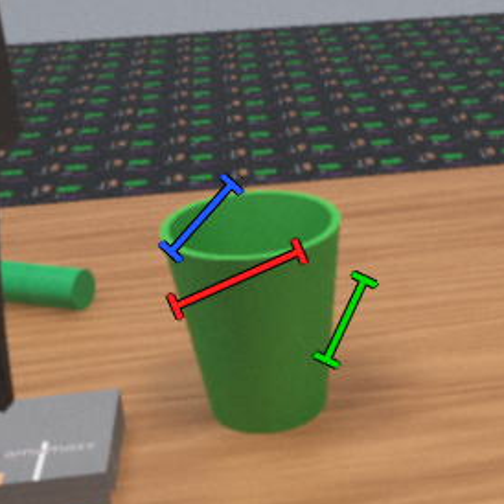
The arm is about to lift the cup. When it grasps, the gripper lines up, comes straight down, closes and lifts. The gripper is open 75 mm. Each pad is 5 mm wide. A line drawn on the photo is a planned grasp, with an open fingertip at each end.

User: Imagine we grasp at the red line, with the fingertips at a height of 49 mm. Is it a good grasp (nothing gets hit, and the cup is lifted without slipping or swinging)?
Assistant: No
